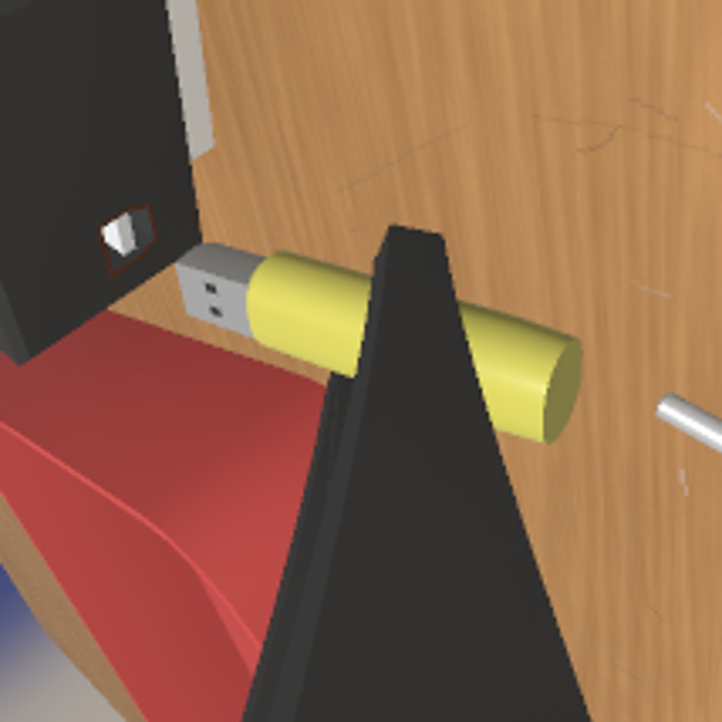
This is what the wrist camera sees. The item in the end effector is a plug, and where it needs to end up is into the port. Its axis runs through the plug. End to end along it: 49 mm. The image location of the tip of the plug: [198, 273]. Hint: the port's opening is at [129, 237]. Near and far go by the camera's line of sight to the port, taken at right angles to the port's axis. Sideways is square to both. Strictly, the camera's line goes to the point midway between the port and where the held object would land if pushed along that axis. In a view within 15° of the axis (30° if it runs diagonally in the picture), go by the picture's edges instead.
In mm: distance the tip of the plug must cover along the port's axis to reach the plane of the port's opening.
14.8 mm

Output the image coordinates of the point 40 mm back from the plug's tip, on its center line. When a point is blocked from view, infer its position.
[483, 365]

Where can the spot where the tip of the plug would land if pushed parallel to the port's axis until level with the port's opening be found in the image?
[126, 222]

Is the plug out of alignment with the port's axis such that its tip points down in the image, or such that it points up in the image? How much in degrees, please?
Down, 14 deg

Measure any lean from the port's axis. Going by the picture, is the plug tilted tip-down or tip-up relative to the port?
tip-down

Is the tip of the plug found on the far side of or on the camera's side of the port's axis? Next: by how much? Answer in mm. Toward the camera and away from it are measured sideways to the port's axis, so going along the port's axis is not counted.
Camera's side, 2.2 mm

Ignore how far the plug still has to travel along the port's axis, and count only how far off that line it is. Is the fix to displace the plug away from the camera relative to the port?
Yes

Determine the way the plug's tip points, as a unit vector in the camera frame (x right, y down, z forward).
[-0.78, -0.26, 0.56]
